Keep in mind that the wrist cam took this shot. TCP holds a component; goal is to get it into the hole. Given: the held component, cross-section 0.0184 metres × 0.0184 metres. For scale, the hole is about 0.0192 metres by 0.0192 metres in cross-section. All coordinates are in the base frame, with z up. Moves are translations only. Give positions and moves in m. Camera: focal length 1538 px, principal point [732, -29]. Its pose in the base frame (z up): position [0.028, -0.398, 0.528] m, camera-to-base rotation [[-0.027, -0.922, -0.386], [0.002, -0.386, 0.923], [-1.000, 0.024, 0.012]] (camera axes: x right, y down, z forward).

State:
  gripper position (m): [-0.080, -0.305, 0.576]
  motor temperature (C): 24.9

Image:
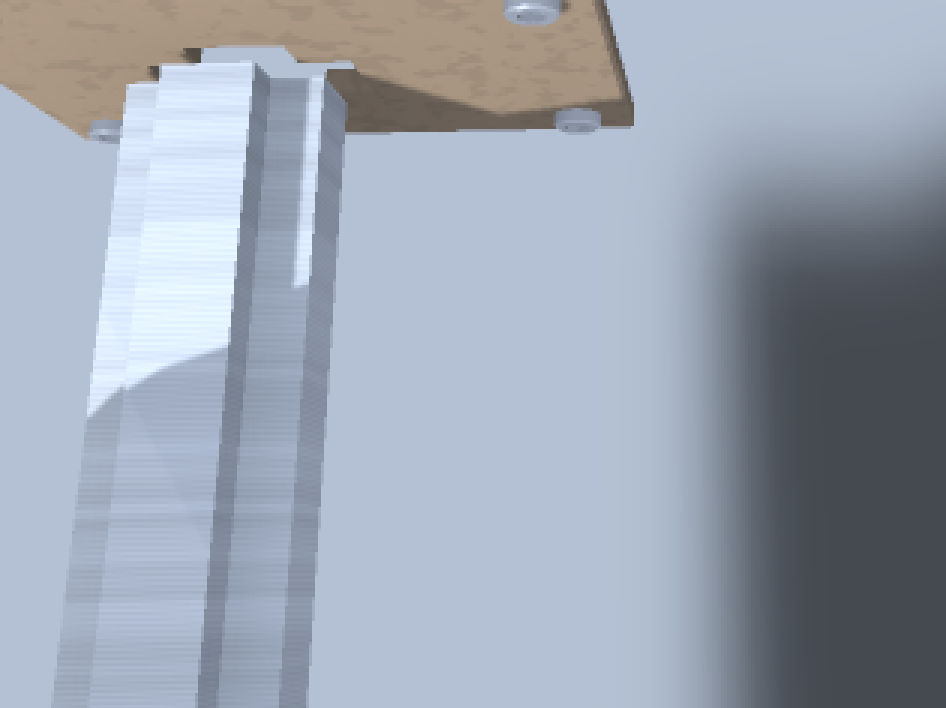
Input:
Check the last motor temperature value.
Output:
24.9 C
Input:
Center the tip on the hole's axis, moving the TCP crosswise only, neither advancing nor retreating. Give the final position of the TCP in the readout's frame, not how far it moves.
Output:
[-0.080, -0.305, 0.574]
